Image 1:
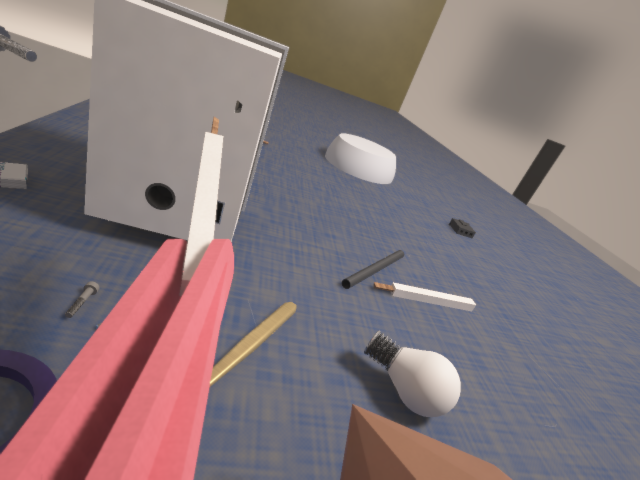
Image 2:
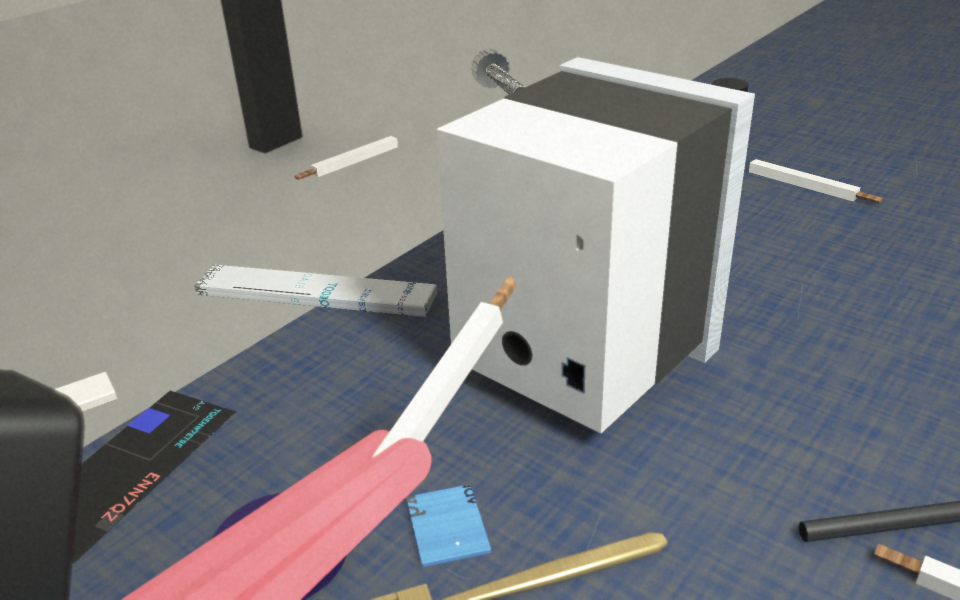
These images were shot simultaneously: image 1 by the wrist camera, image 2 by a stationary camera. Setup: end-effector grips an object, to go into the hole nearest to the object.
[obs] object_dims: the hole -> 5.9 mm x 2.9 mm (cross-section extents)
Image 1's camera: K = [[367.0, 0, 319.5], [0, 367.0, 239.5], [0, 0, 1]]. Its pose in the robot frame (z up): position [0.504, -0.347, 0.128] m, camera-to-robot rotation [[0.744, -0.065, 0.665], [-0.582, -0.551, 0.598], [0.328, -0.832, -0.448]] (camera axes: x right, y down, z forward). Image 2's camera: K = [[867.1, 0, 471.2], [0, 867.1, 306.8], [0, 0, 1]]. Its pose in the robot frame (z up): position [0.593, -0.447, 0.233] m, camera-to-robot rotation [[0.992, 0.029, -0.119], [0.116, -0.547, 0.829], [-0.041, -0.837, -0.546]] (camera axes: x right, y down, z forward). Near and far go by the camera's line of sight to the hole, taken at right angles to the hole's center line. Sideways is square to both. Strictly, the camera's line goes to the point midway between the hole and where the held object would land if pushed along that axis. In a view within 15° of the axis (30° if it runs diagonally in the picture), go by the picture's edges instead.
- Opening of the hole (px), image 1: (238, 107)
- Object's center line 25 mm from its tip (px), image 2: (474, 337)
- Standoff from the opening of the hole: 30.5 mm
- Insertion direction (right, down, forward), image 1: [-0.06, -0.49, 0.87]
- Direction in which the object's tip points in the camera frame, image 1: [-0.12, -0.73, 0.67]
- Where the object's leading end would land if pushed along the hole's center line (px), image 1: (227, 108)
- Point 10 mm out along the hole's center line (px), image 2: (562, 255)
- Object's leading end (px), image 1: (215, 122)
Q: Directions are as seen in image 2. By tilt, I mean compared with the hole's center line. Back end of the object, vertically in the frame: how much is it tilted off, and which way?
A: 17.7°, down
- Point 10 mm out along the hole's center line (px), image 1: (235, 111)
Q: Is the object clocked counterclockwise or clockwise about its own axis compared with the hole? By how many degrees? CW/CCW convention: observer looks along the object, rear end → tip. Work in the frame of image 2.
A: 0.3° counterclockwise
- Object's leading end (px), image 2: (512, 282)
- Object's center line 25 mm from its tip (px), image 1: (210, 159)
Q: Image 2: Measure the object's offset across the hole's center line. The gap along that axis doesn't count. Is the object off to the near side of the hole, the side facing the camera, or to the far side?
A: far
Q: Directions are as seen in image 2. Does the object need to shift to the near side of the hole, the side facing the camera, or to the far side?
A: near
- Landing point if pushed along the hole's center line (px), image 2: (568, 245)
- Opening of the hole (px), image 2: (579, 243)
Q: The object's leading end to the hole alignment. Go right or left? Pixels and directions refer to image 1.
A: Right
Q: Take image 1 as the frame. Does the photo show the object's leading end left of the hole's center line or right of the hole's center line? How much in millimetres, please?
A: 5.0 mm left
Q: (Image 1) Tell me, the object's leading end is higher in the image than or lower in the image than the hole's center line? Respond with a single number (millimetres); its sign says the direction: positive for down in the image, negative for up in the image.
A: 0.5
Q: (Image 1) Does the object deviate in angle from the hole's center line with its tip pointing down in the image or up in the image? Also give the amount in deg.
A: 17.7° up
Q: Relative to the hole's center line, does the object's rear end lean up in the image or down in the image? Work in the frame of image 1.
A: Down
